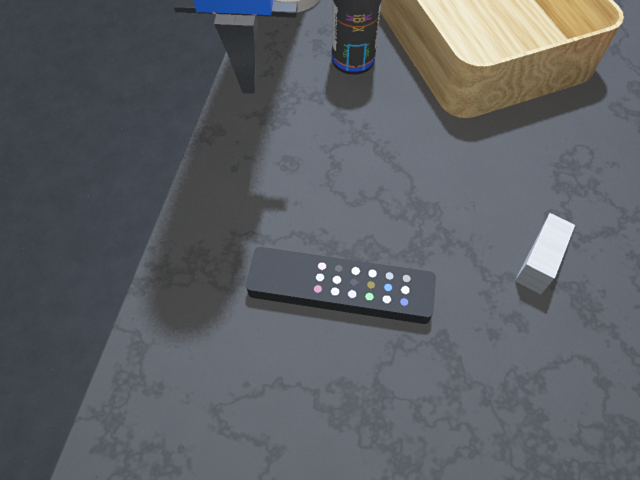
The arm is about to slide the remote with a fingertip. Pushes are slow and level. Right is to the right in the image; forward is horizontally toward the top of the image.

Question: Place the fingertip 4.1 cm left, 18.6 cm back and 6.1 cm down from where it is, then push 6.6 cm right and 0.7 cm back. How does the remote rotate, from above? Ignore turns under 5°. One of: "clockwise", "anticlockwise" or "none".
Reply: none
